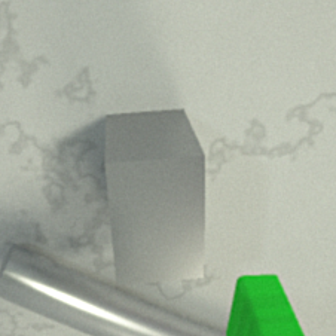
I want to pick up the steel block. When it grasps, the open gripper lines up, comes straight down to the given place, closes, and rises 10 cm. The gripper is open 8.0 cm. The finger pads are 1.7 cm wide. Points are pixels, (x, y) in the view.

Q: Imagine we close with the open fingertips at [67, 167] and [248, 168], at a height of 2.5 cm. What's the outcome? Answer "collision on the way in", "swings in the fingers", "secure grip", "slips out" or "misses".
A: secure grip
